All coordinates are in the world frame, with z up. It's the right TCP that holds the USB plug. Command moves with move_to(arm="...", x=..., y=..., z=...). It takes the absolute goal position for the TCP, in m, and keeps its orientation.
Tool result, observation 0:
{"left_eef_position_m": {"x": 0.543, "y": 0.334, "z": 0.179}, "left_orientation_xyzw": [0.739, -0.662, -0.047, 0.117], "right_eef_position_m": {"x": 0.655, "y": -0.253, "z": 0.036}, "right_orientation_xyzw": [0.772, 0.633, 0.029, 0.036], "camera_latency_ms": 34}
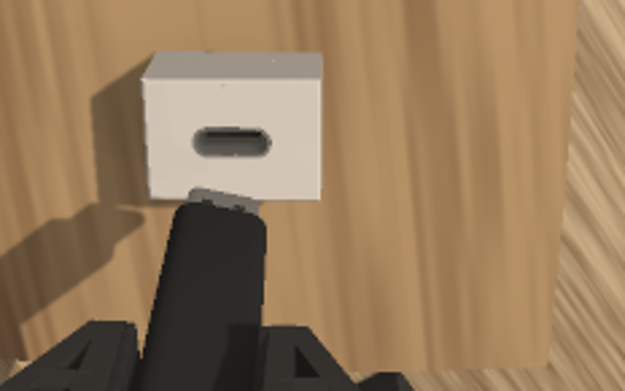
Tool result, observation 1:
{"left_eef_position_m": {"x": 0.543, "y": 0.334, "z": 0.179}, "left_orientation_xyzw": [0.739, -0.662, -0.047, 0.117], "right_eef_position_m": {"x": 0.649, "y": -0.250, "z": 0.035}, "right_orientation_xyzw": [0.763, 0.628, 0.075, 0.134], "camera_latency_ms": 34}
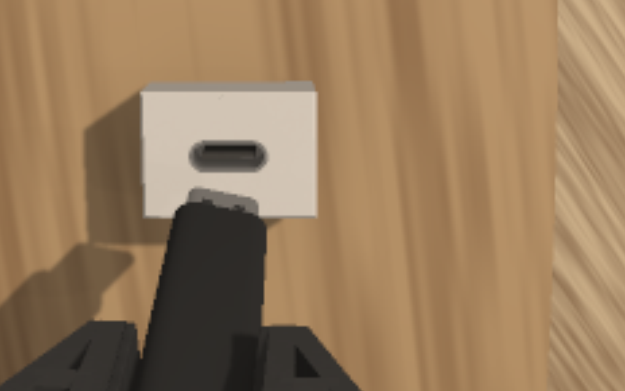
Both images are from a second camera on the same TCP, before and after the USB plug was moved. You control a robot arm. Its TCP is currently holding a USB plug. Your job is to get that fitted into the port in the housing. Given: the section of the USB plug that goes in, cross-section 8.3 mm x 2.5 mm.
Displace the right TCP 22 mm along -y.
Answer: move_to(arm="right", x=0.649, y=-0.272, z=0.035)
